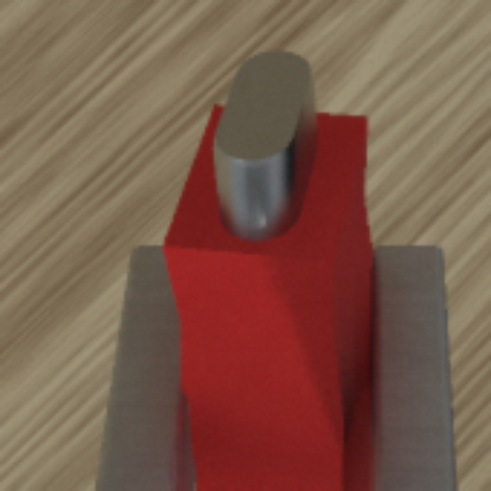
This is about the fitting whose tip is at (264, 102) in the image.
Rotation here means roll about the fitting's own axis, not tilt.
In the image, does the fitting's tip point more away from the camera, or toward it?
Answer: toward
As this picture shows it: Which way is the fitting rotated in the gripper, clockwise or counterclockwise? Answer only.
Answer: clockwise
